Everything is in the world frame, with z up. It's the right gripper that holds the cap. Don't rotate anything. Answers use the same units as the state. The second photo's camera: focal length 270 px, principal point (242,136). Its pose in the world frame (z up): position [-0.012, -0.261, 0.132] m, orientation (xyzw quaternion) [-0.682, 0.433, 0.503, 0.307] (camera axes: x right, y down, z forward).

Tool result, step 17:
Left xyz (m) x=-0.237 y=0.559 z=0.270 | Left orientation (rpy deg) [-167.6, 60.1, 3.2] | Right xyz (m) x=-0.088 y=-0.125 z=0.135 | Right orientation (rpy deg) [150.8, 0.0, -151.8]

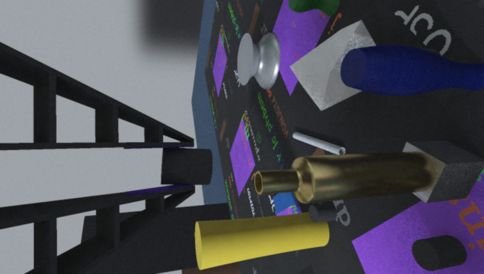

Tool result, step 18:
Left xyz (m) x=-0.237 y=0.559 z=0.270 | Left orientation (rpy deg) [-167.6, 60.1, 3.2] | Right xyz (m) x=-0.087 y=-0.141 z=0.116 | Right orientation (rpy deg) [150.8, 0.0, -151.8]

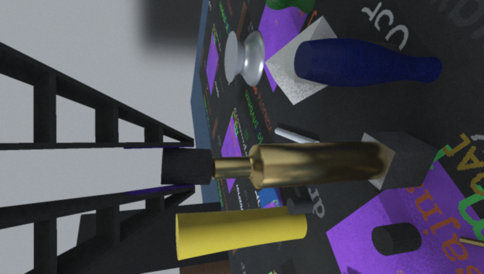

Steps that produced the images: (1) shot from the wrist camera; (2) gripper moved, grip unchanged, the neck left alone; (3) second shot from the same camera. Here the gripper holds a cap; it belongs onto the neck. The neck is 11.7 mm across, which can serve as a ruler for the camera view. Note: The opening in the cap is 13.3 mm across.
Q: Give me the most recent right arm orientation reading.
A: [150.8, 0.0, -151.8]
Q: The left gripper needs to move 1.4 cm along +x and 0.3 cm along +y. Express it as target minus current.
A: x=0.014 y=0.003 z=0.000
